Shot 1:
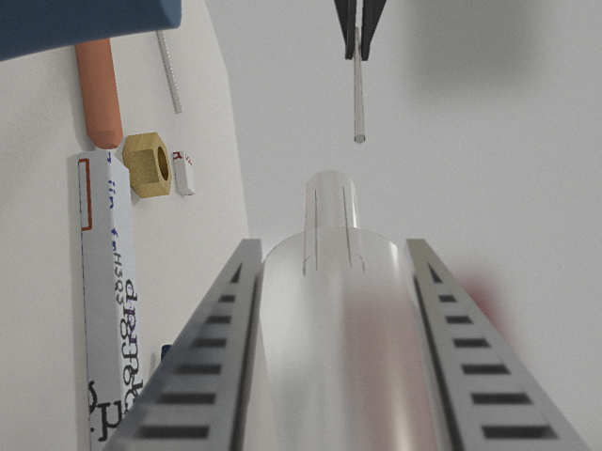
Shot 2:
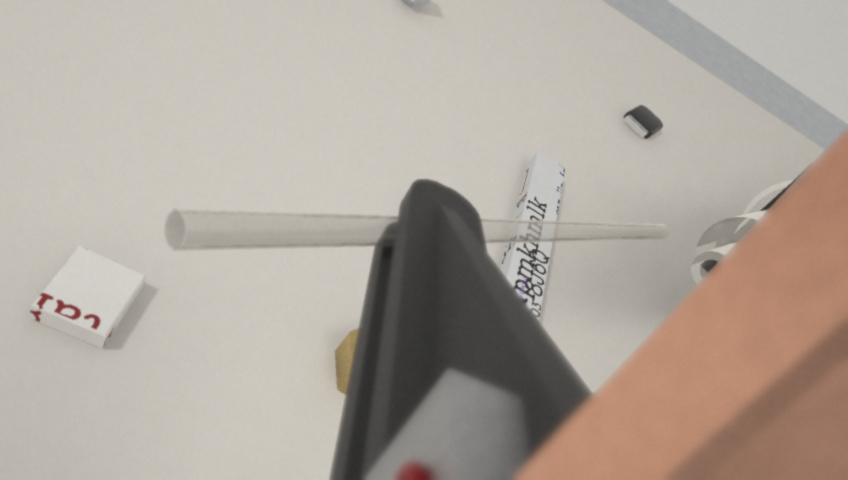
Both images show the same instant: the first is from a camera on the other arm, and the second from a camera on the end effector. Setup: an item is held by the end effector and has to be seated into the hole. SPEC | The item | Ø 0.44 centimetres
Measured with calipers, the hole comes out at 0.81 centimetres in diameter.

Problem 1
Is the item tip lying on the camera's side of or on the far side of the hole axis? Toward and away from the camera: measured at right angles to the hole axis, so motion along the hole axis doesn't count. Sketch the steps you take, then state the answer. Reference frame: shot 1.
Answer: Shot 1: tip at (359, 138), hole at (329, 191)
Shot 2: tip at (661, 231), hole at (711, 271)
Let g be the gap along the axis, d the offset away from shot 1's camera, and s the offset to the right in shot 1
s ≈ 11.4 mm
In shot 1 it looks 19.3 mm out along the axis: 0.58 g - 0.81 d + 0.06 s = 19.3
In shot 2 it looks -15.5 mm across the axis (down is positive): -0.98 d - 0.19 s = -15.5
Solving: g = 51.1 mm, d = 13.6 mm
So: Far side
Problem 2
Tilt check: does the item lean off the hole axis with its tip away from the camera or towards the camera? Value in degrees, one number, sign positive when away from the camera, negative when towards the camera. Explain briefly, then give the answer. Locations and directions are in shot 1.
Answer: Tip at (359, 138)
50 mm back along its center line: (358, 89)
If it were straight, that would be at (351, 85)
The difference has a component of 5.3 px away from the camera
At about 2.06 px/mm, that's 5.3 / 2.06 = 2.6 mm
Its back end leans asin(2.6 / 50) = 3° that way, so its tip points towards the camera
So: -3
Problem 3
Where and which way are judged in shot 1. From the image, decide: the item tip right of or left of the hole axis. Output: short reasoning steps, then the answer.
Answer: Tip at (359, 138), hole at (329, 191)
Gap along the axis ≈ 51.0 mm
Pushed straight in, it lands at (373, 224)
Its miss has a component of 39.7 px right
Scale that way ≈ 3.49 px/mm
Offset = 39.7 / 3.49 = 11.4 mm
So: Right
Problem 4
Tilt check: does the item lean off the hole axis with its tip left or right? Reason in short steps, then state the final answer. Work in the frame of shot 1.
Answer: Tip at (359, 138)
50 mm back along its center line: (358, 89)
If it were straight, that would be at (351, 85)
The difference has a component of 6.6 px right
At about 2.17 px/mm, that's 6.6 / 2.17 = 3.0 mm
Its back end leans asin(3.0 / 50) = 3° that way, so its tip points left
So: Left
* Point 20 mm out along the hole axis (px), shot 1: (327, 154)
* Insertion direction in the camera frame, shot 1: [0.00, 0.65, -0.76]
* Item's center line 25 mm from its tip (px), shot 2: (628, 231)
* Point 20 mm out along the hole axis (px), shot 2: (693, 278)
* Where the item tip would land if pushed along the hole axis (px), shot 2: (714, 220)
